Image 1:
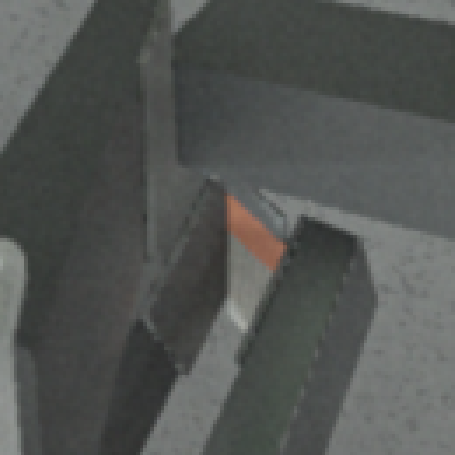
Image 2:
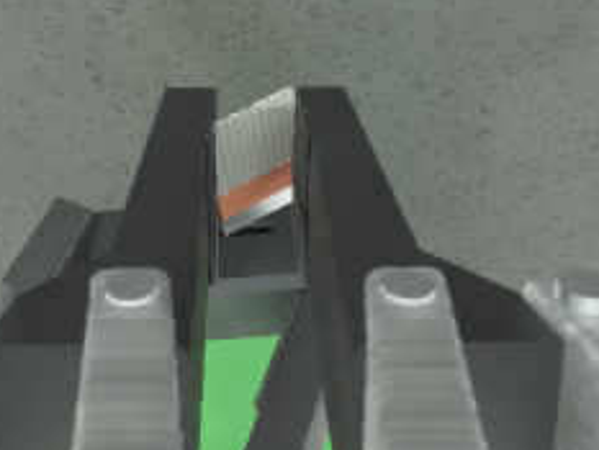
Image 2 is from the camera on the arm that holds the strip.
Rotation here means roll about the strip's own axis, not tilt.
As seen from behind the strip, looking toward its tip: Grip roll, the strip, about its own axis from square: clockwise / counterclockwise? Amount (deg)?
Counterclockwise, 27.3 degrees
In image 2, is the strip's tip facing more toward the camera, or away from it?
Away
